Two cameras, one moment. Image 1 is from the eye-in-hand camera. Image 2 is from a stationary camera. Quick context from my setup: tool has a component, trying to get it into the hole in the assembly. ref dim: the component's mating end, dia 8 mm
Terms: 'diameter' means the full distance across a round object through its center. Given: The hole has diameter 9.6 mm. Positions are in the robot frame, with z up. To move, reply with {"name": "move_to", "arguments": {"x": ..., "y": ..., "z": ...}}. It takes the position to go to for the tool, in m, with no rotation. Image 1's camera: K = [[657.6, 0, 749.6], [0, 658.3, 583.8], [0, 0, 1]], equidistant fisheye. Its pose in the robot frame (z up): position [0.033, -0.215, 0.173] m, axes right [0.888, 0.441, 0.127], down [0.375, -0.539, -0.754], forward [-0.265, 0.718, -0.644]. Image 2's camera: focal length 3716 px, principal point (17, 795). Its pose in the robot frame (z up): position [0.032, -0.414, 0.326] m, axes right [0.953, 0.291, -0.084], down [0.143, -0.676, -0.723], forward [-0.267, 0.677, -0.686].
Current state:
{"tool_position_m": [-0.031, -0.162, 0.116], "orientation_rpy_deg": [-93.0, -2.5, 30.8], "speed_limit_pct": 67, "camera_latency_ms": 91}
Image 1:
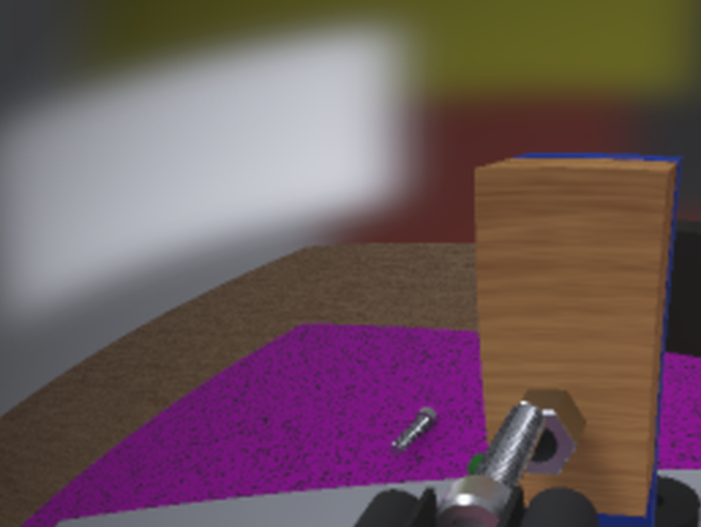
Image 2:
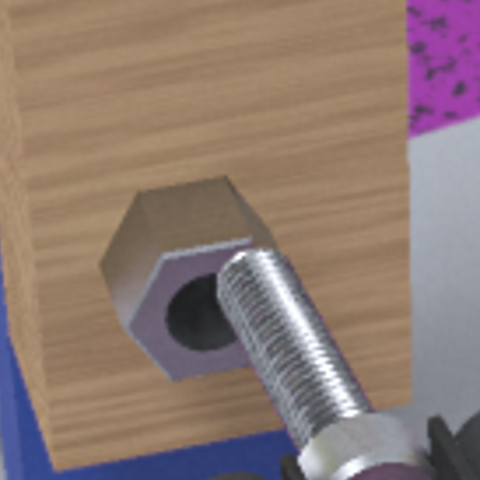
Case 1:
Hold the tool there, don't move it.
{"name": "move_to", "arguments": {"x": -0.031, "y": -0.162, "z": 0.116}}
